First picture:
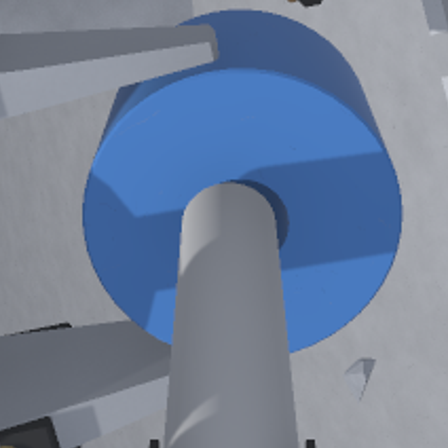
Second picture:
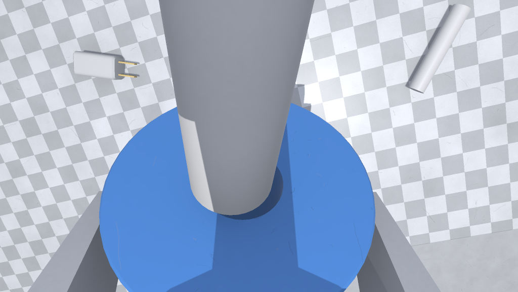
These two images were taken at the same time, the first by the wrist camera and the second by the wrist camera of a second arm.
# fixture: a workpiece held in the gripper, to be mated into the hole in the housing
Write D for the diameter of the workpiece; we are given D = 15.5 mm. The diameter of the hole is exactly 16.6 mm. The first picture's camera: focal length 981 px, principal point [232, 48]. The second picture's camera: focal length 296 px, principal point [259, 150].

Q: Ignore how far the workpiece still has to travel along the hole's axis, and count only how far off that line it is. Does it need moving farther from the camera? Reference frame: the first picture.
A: Yes.
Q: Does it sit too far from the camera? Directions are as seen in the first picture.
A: No.
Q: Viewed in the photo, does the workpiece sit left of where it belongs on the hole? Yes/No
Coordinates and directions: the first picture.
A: Yes
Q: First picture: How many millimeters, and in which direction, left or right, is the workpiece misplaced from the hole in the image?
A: 2 mm, left
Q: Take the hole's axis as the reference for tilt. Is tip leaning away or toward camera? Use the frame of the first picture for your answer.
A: toward
